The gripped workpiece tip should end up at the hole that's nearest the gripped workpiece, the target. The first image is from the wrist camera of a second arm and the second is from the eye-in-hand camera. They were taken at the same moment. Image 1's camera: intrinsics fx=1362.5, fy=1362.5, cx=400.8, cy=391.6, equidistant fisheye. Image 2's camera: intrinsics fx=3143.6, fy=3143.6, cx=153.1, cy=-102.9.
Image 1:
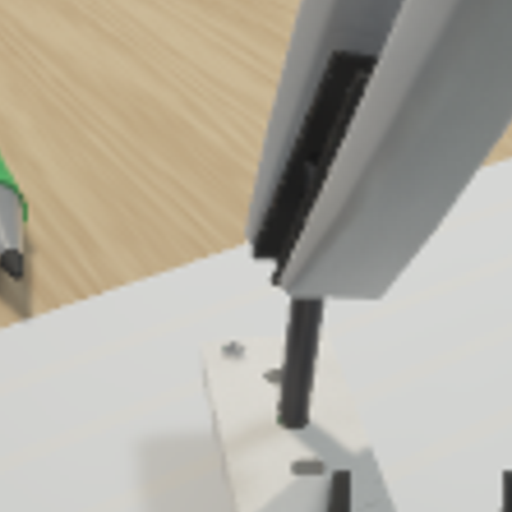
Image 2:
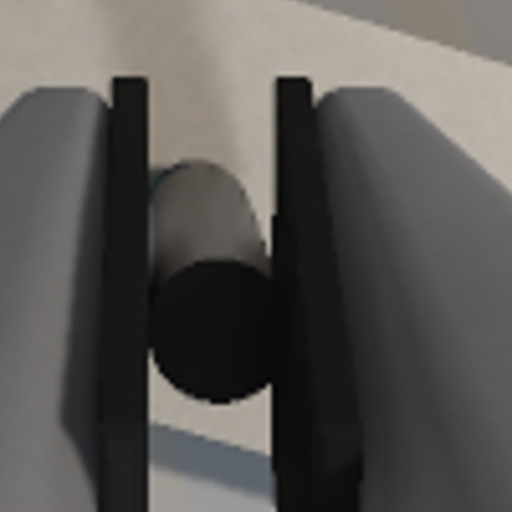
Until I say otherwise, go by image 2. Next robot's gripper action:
Tilt the gripped workpiece's rear end 10 degrees to the right, pivoting on its leading end. Then slide it straight in.
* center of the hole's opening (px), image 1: (293, 420)
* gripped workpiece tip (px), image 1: (293, 411)
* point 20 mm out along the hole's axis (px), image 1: (295, 315)
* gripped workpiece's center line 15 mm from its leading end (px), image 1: (302, 341)
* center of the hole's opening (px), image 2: (194, 213)
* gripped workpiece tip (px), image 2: (200, 215)
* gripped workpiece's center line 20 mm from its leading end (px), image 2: (206, 253)
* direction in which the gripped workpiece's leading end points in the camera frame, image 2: [0.00, 0.01, 1.00]
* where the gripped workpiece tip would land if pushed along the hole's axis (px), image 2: (194, 212)
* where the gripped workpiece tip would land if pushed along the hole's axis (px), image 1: (293, 420)
